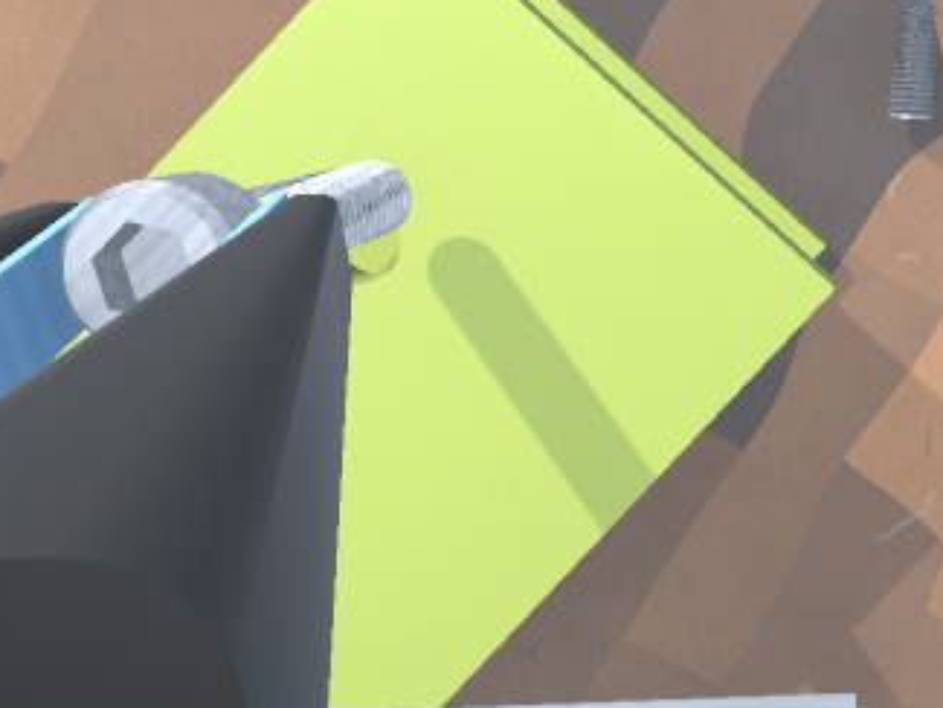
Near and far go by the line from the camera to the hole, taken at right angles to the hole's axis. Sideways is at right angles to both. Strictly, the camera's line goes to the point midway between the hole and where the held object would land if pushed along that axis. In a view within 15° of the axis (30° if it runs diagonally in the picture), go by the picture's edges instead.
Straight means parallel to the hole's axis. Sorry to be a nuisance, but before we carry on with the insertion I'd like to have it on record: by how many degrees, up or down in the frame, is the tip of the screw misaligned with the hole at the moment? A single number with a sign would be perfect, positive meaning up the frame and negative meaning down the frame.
-3°
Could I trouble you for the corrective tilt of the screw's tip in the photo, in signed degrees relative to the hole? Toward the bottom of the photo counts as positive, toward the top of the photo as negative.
-3°
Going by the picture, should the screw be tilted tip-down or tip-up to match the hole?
tip-up
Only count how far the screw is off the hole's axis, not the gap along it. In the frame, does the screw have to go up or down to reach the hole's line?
It has to go down in the frame.
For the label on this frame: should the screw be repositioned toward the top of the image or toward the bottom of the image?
Bottom
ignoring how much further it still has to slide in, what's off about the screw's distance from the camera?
it's too close
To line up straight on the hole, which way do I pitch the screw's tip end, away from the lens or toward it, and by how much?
Away from the lens, 2°
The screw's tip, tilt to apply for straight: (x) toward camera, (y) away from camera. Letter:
y
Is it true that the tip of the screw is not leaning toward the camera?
No
